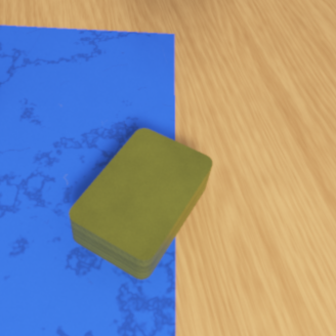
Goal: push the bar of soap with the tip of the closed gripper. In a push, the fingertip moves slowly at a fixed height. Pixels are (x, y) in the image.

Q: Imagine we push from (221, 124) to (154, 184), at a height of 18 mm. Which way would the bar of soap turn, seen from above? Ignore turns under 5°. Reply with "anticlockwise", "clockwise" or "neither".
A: neither
